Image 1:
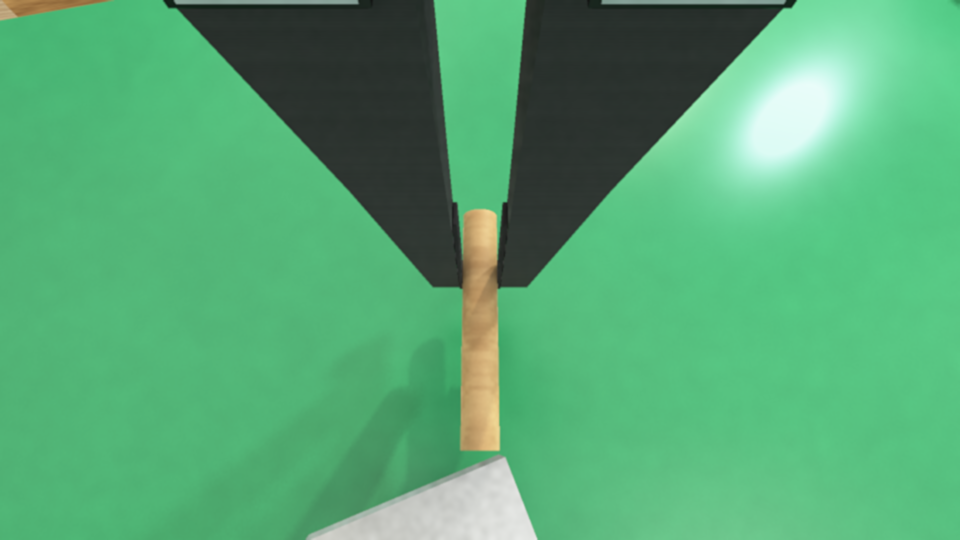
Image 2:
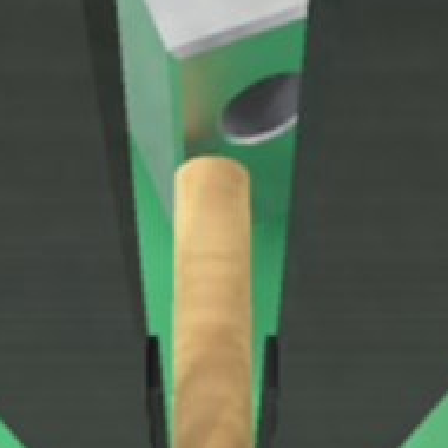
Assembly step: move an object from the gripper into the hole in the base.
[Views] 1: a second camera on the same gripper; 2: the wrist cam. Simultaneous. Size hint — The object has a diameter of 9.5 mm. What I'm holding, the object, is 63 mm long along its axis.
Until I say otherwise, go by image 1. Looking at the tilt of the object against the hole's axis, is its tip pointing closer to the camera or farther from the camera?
farther

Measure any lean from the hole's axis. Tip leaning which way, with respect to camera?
Away from the camera.

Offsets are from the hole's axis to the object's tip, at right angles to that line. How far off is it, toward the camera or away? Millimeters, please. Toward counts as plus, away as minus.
-6.0 mm

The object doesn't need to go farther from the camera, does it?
No, it doesn't.

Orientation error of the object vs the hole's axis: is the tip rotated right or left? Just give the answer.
left

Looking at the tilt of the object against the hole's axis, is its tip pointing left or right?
left
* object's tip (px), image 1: (480, 450)
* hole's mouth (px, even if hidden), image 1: (449, 477)
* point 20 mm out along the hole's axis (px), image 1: (420, 394)
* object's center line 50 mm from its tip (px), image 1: (480, 258)
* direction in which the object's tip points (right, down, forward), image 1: [0.00, 0.94, -0.34]
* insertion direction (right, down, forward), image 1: [0.37, 0.85, -0.37]
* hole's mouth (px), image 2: (267, 109)
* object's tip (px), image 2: (212, 178)
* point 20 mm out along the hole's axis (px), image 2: (329, 241)
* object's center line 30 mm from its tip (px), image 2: (212, 389)
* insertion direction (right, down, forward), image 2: [-0.37, -0.89, 0.27]
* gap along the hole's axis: 3.2 mm
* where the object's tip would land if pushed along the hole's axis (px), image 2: (203, 158)
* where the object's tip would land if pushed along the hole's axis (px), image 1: (484, 463)

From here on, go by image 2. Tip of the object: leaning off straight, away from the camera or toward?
Away

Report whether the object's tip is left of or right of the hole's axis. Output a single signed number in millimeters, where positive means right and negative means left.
-10.0

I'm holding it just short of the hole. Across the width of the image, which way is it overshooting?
To the left.

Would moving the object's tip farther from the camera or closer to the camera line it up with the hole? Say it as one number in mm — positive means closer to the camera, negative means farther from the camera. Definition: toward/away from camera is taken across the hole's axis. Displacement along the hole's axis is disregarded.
3.6

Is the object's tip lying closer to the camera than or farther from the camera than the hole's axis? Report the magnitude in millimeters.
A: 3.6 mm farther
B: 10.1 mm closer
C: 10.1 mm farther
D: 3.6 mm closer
A
